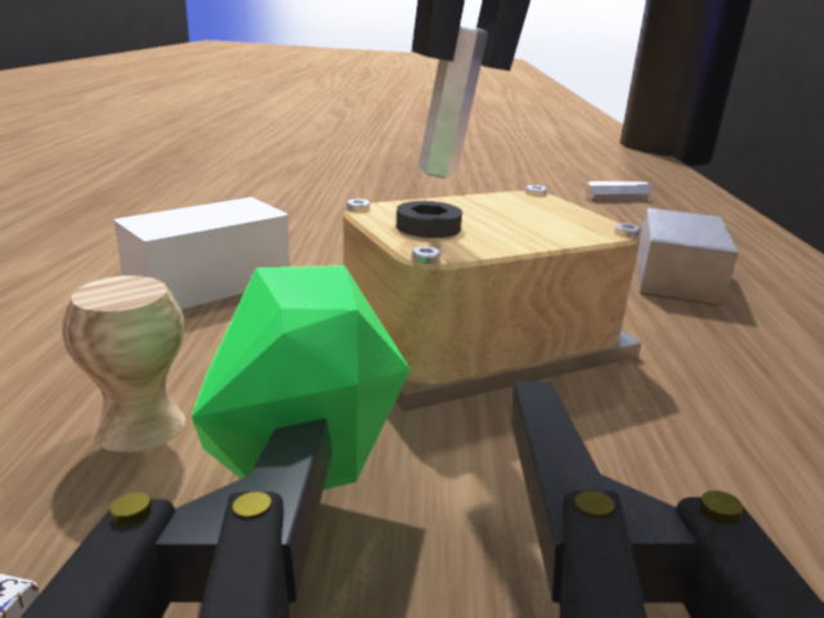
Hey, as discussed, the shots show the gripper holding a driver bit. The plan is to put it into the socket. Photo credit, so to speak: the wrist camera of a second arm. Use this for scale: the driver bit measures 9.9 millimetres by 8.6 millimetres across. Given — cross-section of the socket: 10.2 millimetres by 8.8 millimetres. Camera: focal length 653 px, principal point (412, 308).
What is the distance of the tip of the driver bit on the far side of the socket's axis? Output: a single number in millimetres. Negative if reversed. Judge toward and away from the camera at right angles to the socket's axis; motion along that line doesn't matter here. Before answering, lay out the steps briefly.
Leading end at (436, 173), socket at (429, 209)
Gap along the axis ≈ 10.1 mm
Pushed straight in, it lands at (434, 212)
Its miss has a component of 2.6 px towards the camera
Scale that way ≈ 1.11 px/mm
Offset = 2.6 / 1.11 = 2.3 mm
Answer: -2.3
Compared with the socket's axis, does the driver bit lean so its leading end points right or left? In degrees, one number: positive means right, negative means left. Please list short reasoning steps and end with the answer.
Leading end at (436, 173)
30 mm back along its center line: (463, 46)
If it were straight, that would be at (445, 44)
The difference has a component of 17.7 px right
At about 4.34 px/mm, that's 17.7 / 4.34 = 4.1 mm
Its top leans asin(4.1 / 30) = 8° that way, so its leading end points left
Answer: -8
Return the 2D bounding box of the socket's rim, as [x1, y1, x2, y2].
[411, 204, 447, 215]
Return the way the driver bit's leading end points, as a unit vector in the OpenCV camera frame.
[-0.19, 0.89, 0.42]
